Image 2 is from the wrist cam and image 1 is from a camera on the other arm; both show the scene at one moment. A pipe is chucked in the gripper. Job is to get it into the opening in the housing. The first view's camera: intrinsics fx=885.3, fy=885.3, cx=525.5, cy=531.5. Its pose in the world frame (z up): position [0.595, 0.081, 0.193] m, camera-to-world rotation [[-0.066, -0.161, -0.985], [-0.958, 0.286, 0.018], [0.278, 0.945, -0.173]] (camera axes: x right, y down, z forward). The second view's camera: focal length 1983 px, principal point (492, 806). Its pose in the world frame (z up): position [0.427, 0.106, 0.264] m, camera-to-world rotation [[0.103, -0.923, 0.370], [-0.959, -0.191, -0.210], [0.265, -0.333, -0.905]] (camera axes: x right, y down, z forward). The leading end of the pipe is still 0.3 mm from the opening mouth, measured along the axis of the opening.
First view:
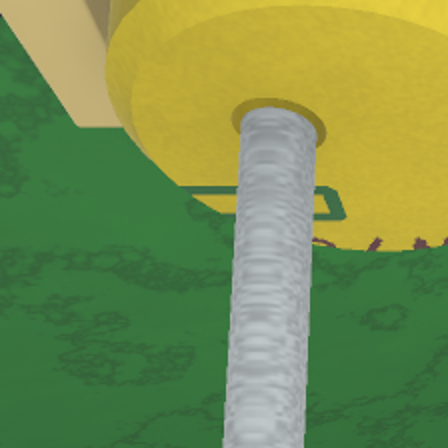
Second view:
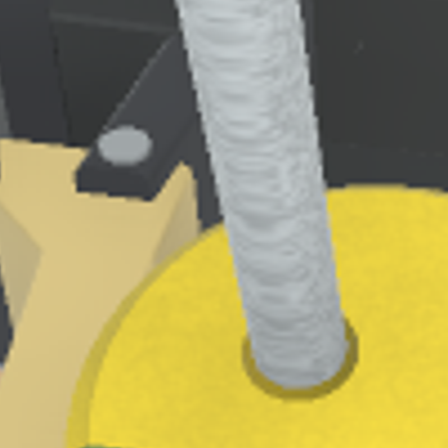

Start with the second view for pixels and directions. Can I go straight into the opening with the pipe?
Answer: Yes. It's lined up and straight, so guide it straight in.
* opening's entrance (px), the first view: (279, 127)
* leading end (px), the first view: (279, 130)
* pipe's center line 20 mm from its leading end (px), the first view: (270, 320)
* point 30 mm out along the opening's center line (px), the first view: (265, 417)
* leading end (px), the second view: (299, 348)
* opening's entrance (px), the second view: (300, 351)
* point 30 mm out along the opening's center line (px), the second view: (251, 77)
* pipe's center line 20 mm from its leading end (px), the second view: (269, 177)
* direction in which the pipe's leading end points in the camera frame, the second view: [0.01, 0.37, 0.93]
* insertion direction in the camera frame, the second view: [0.01, 0.37, 0.93]
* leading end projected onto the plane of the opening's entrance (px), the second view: (300, 351)
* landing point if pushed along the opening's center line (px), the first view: (279, 127)
